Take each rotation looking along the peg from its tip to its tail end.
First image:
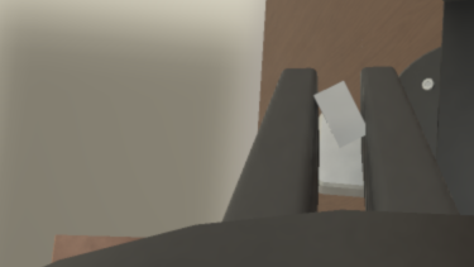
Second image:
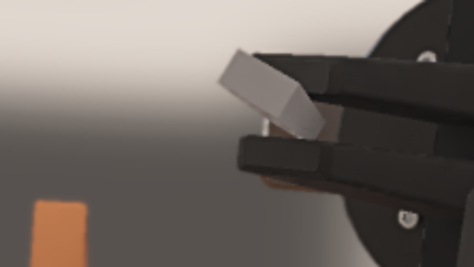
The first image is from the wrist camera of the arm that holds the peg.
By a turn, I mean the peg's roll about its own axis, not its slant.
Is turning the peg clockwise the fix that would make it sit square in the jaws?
No
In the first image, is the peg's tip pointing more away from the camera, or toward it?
Away
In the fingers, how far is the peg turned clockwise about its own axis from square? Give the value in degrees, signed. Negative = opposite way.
25
